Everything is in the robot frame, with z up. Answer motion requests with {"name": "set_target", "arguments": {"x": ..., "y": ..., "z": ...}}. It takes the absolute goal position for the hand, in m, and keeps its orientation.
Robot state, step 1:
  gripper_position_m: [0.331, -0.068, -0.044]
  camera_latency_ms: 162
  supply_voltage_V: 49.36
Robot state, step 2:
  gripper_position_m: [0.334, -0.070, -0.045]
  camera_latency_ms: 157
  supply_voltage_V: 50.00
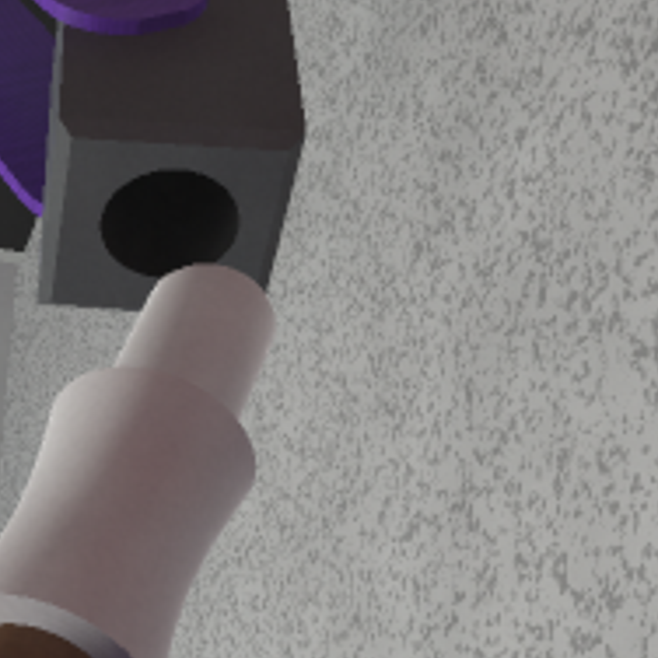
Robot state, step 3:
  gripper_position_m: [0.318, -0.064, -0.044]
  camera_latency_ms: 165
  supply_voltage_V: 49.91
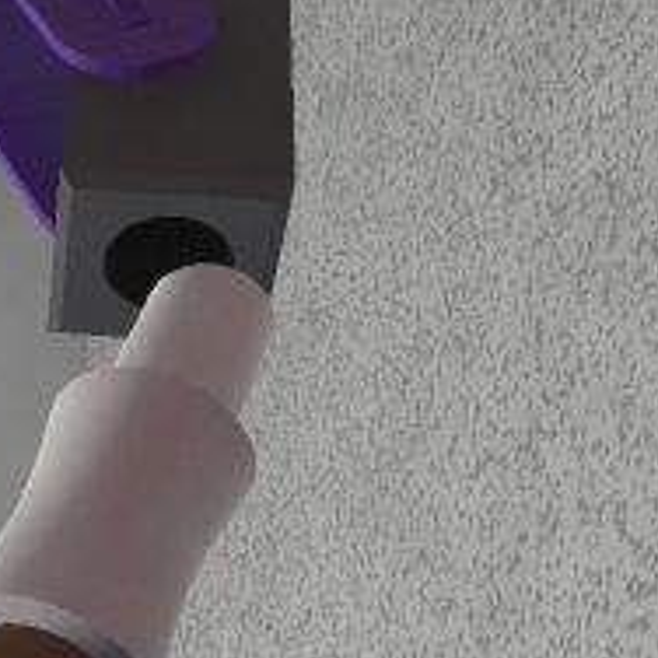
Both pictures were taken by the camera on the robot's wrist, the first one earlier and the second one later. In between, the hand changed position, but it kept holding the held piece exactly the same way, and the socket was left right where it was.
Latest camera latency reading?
165 ms

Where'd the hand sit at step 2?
[0.334, -0.070, -0.045]
